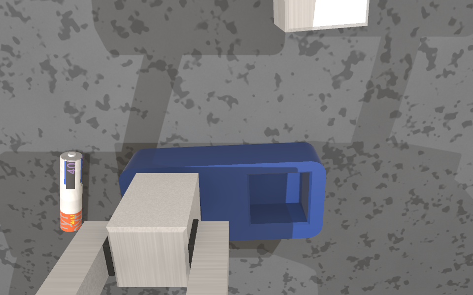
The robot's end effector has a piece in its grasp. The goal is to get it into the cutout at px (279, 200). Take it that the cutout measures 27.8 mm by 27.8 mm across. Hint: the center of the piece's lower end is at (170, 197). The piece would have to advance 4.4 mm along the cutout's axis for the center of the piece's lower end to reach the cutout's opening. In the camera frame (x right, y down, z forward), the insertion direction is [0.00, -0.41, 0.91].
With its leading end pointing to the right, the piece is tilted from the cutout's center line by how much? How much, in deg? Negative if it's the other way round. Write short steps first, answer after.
Leading end at (170, 197)
30 mm back along its center line: (156, 241)
If it were straight, that would be at (155, 241)
The difference has a component of 0.2 px to the right
At about 2.69 px/mm, that's 0.2 / 2.69 = 0.1 mm
Its rear end leans asin(0.1 / 30) = 0° that way
Final answer: 0

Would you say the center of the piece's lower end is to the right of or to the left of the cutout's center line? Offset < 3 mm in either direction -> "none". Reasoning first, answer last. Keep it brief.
Leading end at (170, 197), cutout at (279, 200)
Gap along the axis ≈ 4.4 mm
Pushed straight in, it lands at (172, 192)
Its miss has a component of 107.6 px to the left
Scale that way ≈ 2.13 px/mm
Offset = 107.6 / 2.13 = 50.5 mm
Final answer: Left

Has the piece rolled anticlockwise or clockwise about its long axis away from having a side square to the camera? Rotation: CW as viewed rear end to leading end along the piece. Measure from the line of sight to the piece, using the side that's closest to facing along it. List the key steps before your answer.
Across its leading end, its midline runs from (143, 197) to (197, 197)
Square to the camera, that would run from (143, 189) to (196, 205)
So it's rolled about 20° anticlockwise
Final answer: Anticlockwise

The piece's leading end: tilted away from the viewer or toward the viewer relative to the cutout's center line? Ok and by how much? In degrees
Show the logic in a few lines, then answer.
Leading end at (170, 197)
30 mm back along its center line: (156, 241)
If it were straight, that would be at (155, 241)
The difference has a component of 0.0 px away from the viewer
At about 2.12 px/mm, that's 0.0 / 2.12 = 0.0 mm
Its rear end leans asin(0.0 / 30) = 0° that way
Final answer: 0 degrees

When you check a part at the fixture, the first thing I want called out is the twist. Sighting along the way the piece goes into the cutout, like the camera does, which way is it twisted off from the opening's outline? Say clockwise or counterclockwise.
clockwise

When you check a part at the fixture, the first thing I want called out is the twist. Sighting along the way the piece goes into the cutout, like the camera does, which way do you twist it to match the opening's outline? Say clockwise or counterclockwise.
counterclockwise

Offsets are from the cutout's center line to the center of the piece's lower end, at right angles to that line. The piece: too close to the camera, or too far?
Too close

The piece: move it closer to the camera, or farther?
Farther
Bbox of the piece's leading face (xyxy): [140, 174, 198, 219]
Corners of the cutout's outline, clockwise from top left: (248, 175), (310, 173), (307, 223), (250, 225)
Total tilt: 0 degrees
